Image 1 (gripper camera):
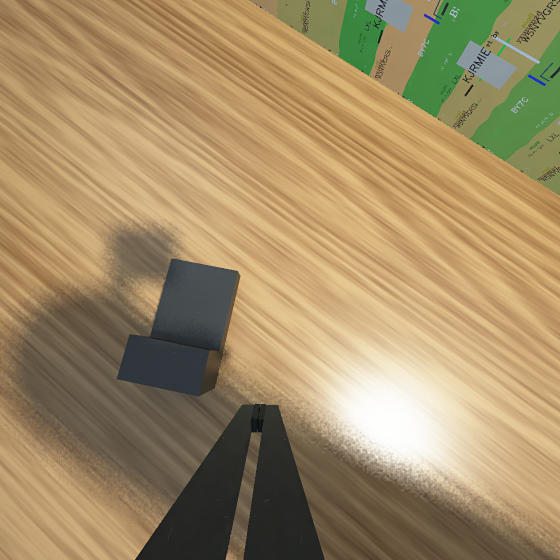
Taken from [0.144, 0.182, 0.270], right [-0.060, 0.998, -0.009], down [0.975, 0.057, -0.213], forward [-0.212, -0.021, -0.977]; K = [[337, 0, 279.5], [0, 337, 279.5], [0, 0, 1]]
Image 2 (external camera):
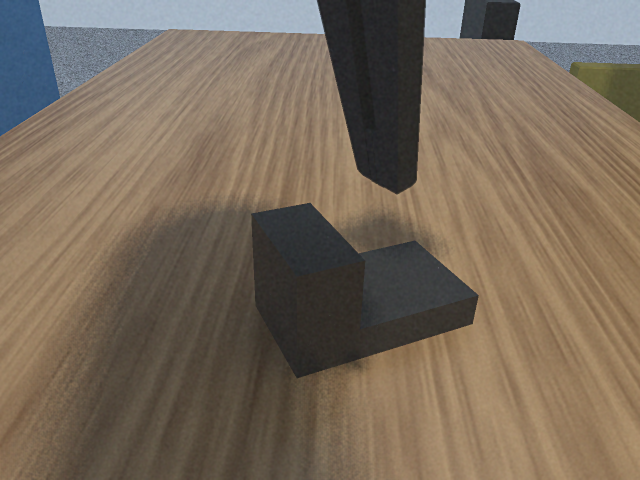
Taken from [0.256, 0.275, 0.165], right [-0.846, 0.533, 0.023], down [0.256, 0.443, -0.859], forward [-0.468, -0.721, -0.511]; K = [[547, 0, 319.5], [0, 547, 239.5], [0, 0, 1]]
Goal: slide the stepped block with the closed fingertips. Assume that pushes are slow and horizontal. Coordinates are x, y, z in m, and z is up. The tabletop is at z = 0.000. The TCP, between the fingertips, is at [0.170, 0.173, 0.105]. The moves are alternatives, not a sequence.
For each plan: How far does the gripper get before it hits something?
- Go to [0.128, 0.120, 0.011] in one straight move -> About 0.068 m
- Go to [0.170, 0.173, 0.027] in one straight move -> All the way
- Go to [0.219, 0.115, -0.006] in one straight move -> About 0.128 m
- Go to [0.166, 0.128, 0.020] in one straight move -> About 0.068 m
